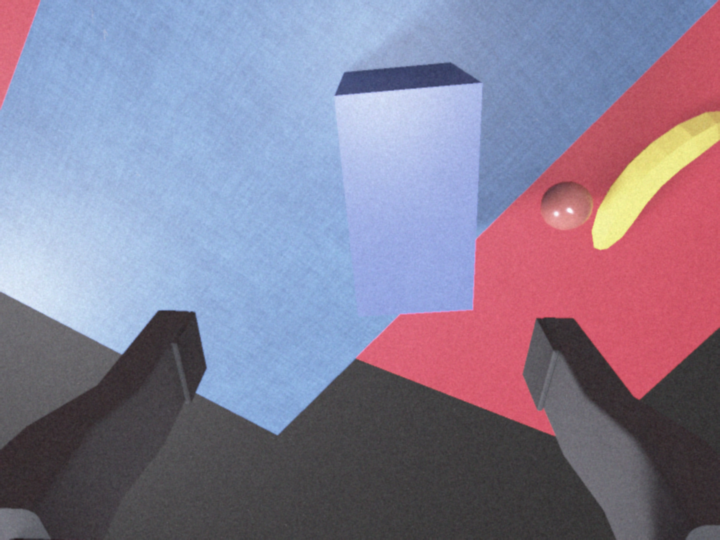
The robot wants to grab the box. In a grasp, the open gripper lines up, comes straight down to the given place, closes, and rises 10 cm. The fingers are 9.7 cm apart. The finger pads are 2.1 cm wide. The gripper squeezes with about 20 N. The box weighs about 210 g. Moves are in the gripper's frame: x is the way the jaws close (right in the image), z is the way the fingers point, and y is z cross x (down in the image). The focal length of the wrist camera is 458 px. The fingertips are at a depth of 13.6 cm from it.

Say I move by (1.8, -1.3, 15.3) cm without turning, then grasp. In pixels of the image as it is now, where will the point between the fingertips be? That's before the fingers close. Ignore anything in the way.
(399, 156)

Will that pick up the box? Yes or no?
Yes

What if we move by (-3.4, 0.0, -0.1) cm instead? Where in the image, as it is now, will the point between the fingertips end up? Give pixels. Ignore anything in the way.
(250, 343)

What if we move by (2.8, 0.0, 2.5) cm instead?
(446, 298)

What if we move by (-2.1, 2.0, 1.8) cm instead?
(305, 355)

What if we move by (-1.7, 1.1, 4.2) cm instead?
(322, 296)
